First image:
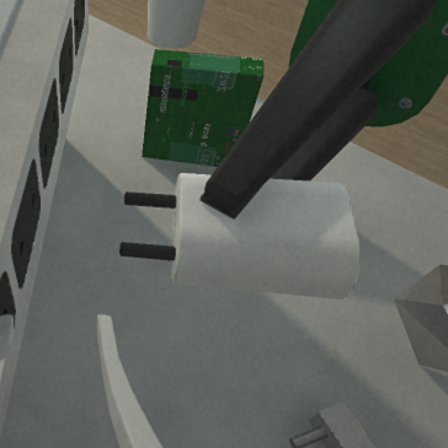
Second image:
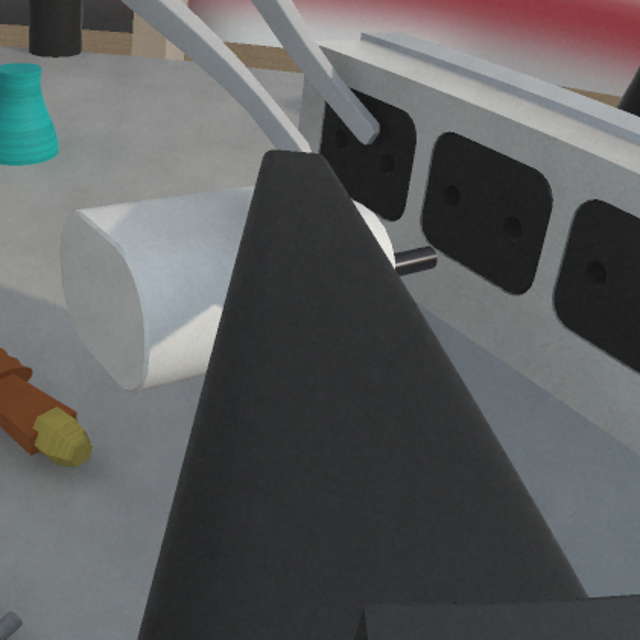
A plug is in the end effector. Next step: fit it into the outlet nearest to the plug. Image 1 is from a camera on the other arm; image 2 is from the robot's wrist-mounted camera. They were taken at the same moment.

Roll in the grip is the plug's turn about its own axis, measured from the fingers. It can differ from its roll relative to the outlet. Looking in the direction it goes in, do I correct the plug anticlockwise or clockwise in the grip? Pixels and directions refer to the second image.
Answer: clockwise
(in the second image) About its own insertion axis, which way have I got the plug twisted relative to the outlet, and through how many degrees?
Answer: Counterclockwise, through 4 degrees.
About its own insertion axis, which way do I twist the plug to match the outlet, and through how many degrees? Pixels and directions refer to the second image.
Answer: Clockwise, through 4 degrees.
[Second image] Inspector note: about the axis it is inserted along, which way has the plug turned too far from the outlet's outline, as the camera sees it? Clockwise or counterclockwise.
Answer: counterclockwise
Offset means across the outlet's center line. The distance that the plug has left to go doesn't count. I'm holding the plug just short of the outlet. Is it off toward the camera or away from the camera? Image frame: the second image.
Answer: It's off toward the camera.
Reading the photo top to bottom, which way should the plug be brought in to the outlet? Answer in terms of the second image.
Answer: Toward the top
